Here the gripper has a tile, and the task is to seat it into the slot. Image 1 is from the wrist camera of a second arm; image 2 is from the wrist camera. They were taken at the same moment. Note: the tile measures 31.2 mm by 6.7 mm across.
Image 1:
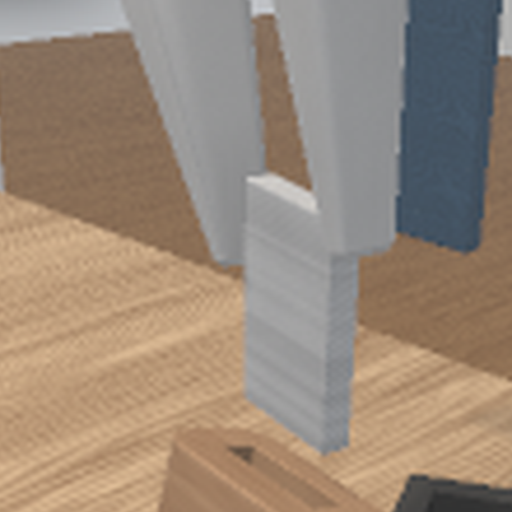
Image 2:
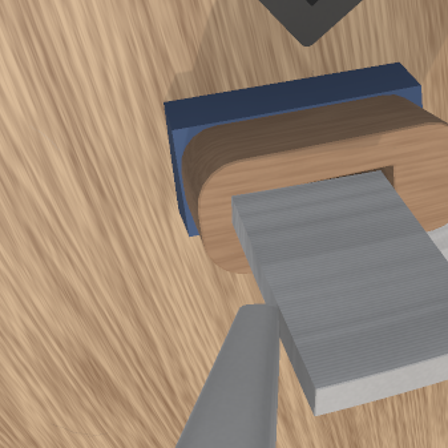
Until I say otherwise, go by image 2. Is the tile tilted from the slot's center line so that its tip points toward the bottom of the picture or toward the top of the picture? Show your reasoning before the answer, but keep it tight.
Tip at (307,196)
30 mm back along its center line: (364,295)
If it were straight, that would be at (360,261)
The difference has a component of 37.6 px toward the bottom of the picture
At about 5.2 px/mm, that's 37.6 / 5.2 = 7.2 mm
Its tail end leans asin(7.2 / 30) = 14° that way, so its tip points toward the top of the picture
So: Up

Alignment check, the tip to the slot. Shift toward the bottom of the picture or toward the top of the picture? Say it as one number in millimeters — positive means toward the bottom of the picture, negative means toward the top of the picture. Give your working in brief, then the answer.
Tip at (307,196), slot at (325,197)
Gap along the axis ≈ 9.4 mm
Pushed straight in, it lands at (294,180)
Its miss has a component of 20.7 px toward the top of the picture
Scale that way ≈ 4.34 px/mm
Offset = 20.7 / 4.34 = 4.8 mm
So: 4.8

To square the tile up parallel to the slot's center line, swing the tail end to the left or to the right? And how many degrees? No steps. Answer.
Left, 2 degrees

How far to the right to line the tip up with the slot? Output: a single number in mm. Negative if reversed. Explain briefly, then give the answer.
Tip at (307,196), slot at (325,197)
Gap along the axis ≈ 9.4 mm
Pushed straight in, it lands at (294,180)
Its miss has a component of 31.3 px to the left
Scale that way ≈ 4.51 px/mm
Offset = 31.3 / 4.51 = 6.9 mm
So: 6.9

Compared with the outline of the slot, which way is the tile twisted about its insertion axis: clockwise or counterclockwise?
It's twisted clockwise.

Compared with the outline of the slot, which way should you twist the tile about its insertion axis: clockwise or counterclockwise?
Twist it counterclockwise.

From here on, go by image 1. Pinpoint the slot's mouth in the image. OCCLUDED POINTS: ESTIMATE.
(282,474)

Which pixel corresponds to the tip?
(294,422)

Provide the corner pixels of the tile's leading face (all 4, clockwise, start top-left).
(243,397), (269,391), (348,448), (321,455)

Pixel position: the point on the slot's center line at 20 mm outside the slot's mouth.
(303,386)

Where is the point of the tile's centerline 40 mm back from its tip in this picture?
(300,243)

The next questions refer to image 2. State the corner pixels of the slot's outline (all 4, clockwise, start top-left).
(250,195), (393,165), (395,198), (254,229)

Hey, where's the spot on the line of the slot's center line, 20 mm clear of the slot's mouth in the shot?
(358,234)

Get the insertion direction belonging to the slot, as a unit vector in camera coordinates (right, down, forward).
[-0.29, -0.20, 0.94]

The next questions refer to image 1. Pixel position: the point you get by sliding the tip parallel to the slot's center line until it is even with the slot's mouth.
(284,462)
